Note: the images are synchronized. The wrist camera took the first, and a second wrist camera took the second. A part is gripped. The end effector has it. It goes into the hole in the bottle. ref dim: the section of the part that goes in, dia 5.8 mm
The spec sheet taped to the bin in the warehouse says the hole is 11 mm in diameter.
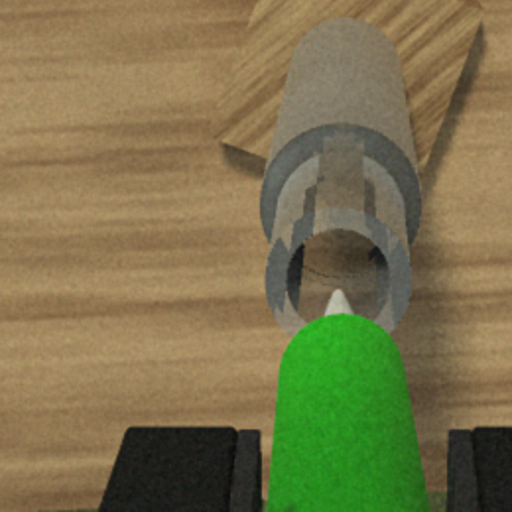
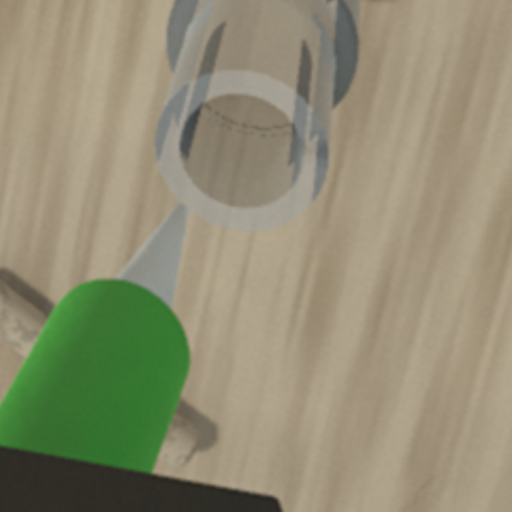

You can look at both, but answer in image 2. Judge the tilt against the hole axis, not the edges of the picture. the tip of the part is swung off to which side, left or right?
right

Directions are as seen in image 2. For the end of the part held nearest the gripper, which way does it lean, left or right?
left

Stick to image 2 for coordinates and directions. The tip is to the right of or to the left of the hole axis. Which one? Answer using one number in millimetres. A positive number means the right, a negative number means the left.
-3.7

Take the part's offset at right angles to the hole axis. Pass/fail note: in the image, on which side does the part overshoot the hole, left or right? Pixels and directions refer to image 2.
Left

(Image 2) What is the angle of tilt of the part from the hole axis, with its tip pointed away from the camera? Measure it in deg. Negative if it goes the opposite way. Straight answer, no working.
2

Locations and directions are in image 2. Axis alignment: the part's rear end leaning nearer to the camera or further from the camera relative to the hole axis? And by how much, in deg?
2° nearer
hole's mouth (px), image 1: [338, 280]
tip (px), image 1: [338, 296]
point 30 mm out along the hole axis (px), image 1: [333, 417]
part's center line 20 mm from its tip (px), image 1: [341, 371]
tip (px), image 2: [181, 210]
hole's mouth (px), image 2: [240, 151]
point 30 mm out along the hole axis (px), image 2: [204, 339]
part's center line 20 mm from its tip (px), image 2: [123, 335]
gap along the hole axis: 13.8 mm
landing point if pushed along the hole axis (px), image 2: [200, 136]
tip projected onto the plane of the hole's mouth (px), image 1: [339, 245]
